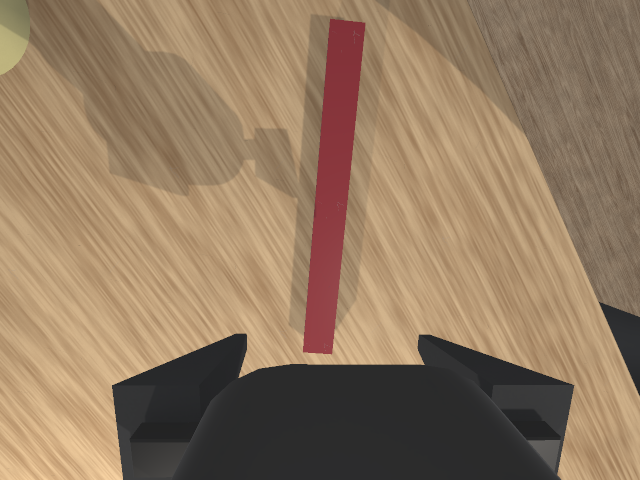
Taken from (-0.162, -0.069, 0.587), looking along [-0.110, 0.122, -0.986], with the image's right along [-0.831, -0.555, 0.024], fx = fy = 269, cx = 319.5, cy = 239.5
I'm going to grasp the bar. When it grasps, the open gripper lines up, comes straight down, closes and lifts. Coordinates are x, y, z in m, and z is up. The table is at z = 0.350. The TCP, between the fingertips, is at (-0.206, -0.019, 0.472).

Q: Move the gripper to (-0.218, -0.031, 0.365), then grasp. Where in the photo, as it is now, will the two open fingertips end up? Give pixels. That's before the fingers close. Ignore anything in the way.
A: (297, 270) and (389, 271)

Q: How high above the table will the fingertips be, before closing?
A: 0.015 m

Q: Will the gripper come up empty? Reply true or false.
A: false
